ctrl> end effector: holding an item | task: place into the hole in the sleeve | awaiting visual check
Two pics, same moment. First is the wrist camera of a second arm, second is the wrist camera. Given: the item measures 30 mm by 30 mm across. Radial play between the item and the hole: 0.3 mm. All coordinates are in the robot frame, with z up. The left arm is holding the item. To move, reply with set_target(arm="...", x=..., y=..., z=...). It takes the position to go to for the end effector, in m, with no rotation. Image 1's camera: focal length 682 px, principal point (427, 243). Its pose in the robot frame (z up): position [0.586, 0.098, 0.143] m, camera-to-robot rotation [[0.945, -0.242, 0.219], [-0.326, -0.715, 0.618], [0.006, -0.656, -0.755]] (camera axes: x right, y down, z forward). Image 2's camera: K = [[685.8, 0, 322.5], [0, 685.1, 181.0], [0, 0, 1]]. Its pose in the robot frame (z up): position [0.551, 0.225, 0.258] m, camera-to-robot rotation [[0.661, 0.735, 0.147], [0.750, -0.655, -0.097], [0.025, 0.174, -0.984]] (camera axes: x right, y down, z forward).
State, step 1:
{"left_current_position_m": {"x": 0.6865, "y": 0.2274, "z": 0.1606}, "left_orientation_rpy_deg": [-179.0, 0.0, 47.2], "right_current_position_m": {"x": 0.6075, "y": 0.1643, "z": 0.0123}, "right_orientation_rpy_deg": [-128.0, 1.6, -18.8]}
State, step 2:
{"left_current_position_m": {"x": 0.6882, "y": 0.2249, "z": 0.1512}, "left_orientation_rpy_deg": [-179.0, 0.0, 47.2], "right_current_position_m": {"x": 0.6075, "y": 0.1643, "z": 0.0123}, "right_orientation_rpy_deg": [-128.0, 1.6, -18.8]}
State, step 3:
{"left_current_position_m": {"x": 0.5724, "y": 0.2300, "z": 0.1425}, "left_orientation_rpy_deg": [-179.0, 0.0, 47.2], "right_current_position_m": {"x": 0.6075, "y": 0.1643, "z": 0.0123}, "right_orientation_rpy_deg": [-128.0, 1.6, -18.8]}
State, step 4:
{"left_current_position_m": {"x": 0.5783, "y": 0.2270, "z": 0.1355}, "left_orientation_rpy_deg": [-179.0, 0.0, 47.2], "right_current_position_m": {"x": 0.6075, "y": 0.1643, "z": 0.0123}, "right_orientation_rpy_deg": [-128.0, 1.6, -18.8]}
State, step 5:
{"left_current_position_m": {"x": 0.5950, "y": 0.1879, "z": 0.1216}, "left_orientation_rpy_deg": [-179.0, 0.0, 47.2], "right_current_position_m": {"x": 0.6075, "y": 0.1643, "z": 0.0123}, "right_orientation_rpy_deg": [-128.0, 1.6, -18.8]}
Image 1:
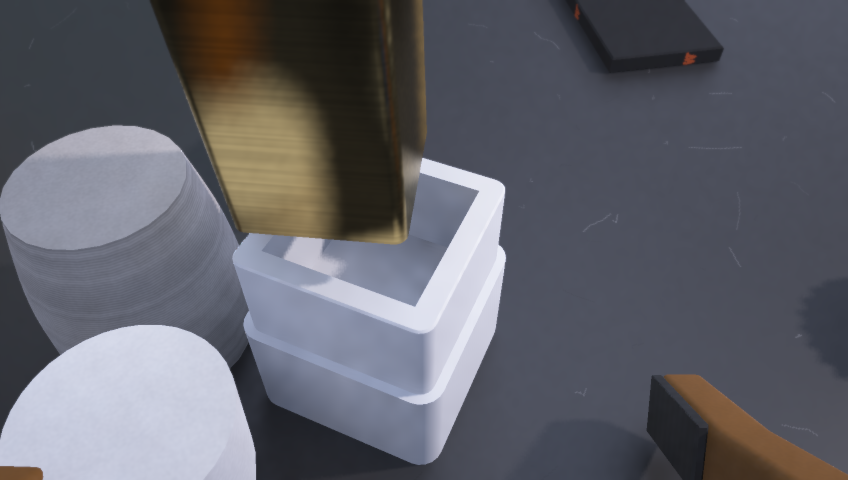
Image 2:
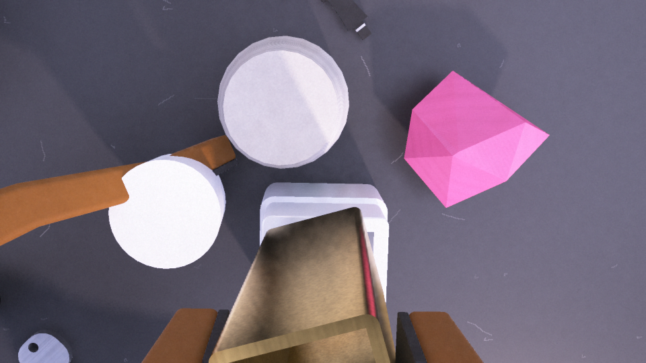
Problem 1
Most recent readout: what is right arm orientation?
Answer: [-128.0, 1.6, -18.8]

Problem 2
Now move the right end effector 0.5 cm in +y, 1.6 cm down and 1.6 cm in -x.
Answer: set_target(arm="right", x=0.5915, y=0.1693, z=-0.0037)

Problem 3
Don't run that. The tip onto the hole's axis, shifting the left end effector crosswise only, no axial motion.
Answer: set_target(arm="left", x=0.6004, y=0.1833, z=0.1216)

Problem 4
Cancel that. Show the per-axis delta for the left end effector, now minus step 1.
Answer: {"x": -0.0915, "y": -0.0395, "z": -0.0390}
